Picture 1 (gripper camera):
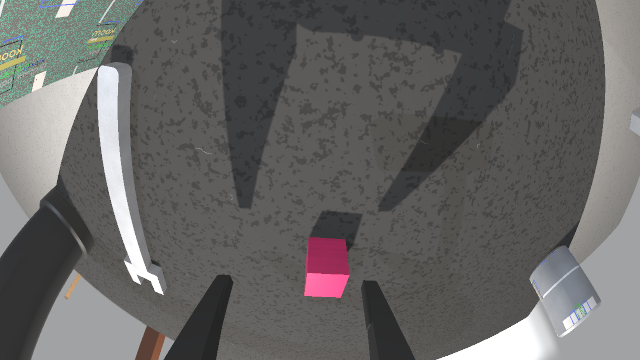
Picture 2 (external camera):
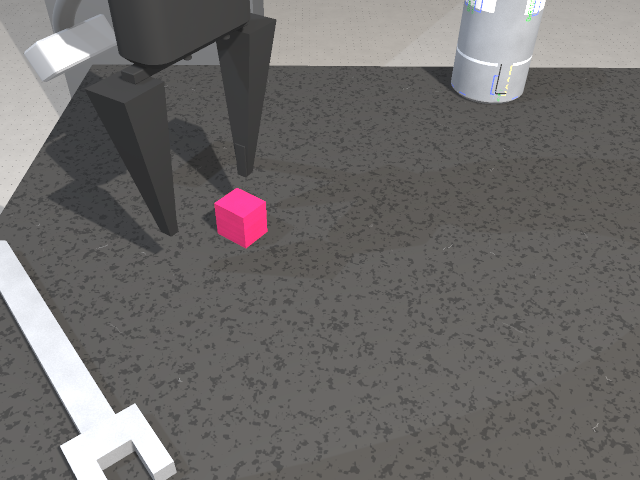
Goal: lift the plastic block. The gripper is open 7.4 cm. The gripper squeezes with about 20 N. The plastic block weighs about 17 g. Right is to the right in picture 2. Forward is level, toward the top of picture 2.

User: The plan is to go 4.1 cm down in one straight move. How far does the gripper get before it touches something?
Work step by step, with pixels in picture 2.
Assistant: Path of the gripper's tip: (210, 201) to (215, 245)
Height above the table: 3.5 cm to -0.7 cm
After 3.5 cm, a finger hits the table at (241, 211).
Answer: About 3.5 cm
